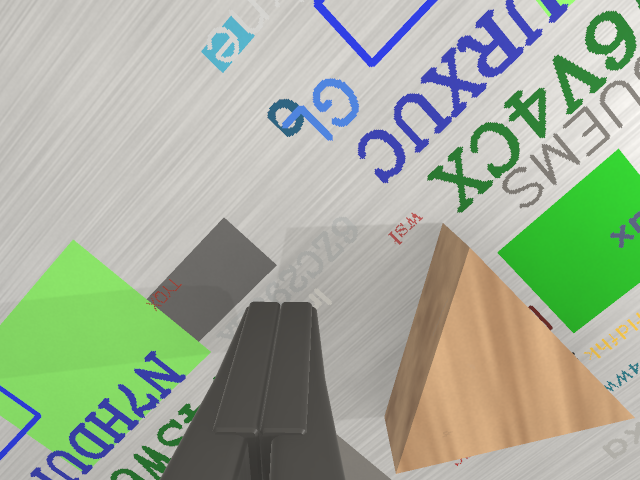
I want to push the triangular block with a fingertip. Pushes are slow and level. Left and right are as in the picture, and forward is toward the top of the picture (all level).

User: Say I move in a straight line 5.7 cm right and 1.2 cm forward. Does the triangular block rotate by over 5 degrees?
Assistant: Yes.
